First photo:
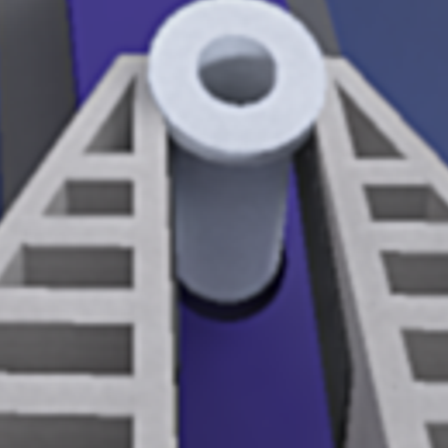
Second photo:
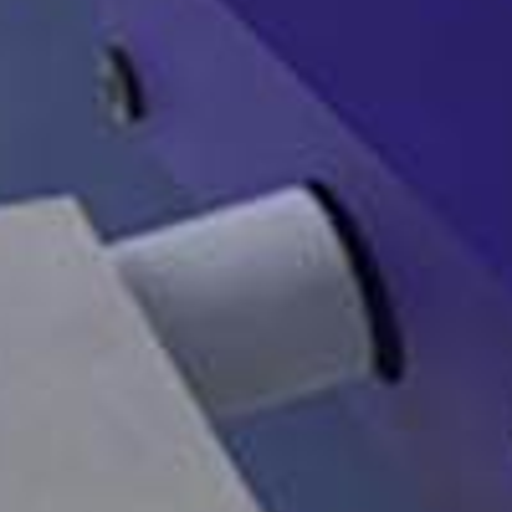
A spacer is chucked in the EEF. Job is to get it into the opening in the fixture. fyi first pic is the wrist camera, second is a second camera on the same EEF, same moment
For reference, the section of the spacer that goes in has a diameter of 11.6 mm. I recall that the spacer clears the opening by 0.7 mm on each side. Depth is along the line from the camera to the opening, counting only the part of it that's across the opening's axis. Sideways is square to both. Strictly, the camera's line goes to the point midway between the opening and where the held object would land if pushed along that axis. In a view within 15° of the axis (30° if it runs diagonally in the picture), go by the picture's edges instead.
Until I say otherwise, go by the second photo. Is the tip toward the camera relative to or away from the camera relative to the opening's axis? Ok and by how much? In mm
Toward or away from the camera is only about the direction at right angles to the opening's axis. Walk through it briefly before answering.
The second photo: tip at (328, 279), opening at (351, 280)
The first photo: tip at (222, 241), opening at (223, 254)
Let g be the gap along the axis, d the offset away from the second photo's camera, and s the offset downward in the second photo
s ≈ -0.5 mm
In the second photo it looks 1.4 mm out along the axis: 0.96 g + 0.28 d = 1.4
In the first photo it looks -0.2 mm across the axis (right is positive): -0.8 d - 0.6 s = -0.2
Solving: g = 1.3 mm, d = 0.6 mm
Answer: 0.6 mm away
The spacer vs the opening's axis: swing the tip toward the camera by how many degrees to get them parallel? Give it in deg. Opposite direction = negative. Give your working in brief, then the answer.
If it were straight, the spacer would be seen about 74° from end-on
It's seen about 76° from end-on
Its back end leans 76 - 74 = 2° away from the camera, so its tip points toward the camera
Answer: -2
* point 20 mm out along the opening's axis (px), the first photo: (233, 147)
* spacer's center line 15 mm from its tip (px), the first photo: (229, 156)
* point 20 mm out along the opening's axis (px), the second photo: (58, 384)
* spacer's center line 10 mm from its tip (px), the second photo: (181, 327)
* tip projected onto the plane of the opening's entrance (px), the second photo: (346, 273)
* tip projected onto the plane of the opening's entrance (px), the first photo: (222, 247)
